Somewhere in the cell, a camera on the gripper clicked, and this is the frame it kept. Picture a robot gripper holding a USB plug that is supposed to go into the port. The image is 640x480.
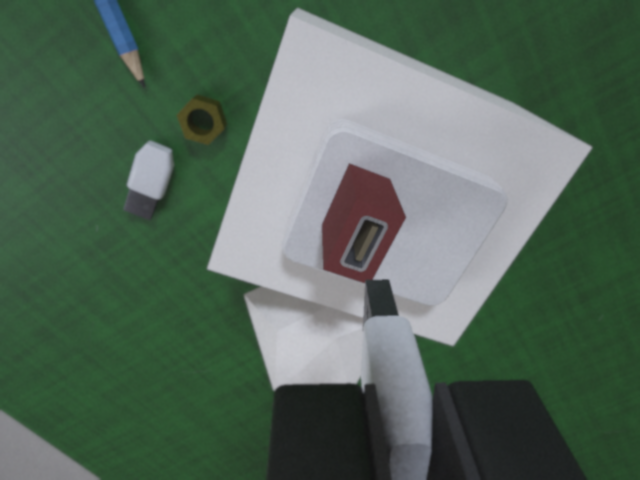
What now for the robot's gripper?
Twist the USB plug 22° clockwise, as seen from its tail end. Then slide it straight in.
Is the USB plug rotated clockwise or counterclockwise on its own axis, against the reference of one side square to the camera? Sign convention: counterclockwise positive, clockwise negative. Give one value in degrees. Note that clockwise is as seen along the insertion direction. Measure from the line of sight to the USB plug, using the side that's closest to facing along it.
-12
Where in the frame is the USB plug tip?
(375, 305)
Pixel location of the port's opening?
(363, 244)
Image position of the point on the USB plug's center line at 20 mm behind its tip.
(391, 386)
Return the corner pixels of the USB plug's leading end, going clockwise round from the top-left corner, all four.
(365, 278), (389, 278), (385, 330), (362, 330)
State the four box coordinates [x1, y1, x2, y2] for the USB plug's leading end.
[362, 278, 389, 330]
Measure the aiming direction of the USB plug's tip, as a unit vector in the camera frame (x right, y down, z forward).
[-0.01, -0.48, 0.88]
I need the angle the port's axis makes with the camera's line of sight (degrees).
30
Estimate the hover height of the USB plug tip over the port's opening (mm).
23
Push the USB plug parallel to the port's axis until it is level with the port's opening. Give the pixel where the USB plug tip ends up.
(363, 244)
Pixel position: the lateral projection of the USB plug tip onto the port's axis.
(375, 305)
